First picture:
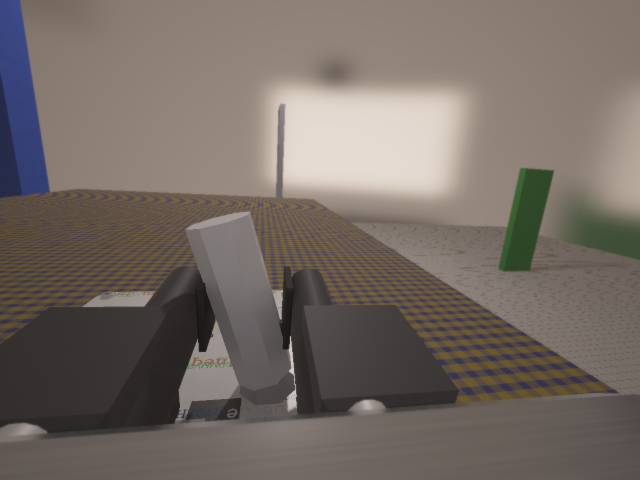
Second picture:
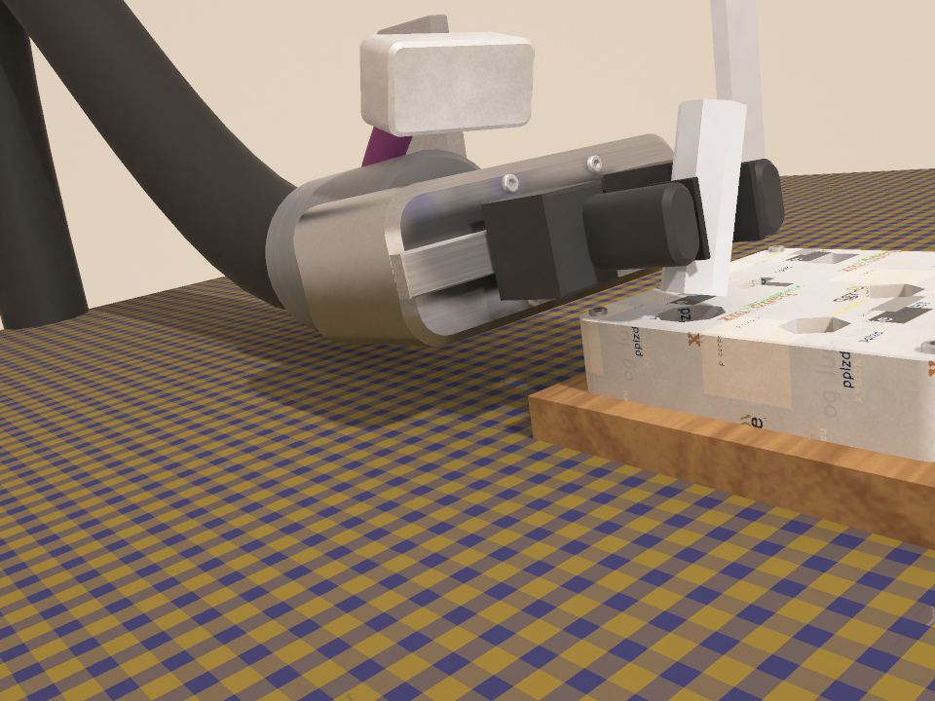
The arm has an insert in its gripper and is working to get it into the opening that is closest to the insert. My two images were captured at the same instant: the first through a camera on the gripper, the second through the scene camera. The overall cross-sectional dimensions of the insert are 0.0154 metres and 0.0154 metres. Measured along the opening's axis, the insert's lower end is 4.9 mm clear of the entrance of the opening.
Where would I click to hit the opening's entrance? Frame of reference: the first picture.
[267, 383]
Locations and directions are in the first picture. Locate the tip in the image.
[265, 368]
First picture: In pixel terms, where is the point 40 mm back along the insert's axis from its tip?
[226, 242]
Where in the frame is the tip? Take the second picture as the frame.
[692, 293]
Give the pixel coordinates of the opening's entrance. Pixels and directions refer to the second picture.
[691, 313]
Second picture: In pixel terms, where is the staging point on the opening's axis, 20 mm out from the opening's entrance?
[684, 234]
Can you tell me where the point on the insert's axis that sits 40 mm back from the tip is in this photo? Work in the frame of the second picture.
[709, 130]
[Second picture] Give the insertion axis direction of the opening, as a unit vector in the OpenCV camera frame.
[0.14, 0.96, 0.25]
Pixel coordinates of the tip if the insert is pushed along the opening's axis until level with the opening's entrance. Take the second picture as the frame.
[694, 312]
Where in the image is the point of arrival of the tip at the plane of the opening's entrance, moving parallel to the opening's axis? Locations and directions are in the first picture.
[265, 382]
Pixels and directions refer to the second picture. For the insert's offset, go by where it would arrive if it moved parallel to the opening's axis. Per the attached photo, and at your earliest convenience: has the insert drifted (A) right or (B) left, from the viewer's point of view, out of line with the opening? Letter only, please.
A
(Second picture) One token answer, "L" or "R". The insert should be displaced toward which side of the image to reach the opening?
L
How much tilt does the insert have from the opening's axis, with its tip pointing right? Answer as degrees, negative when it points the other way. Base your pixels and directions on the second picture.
-10
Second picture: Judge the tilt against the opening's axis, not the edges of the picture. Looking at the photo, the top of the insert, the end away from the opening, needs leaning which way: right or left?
left
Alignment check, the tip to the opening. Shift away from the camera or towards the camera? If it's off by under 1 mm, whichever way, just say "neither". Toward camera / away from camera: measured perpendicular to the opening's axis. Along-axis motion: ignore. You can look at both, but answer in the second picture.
neither
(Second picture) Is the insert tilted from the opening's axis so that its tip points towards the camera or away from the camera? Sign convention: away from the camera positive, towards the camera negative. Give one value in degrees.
-12
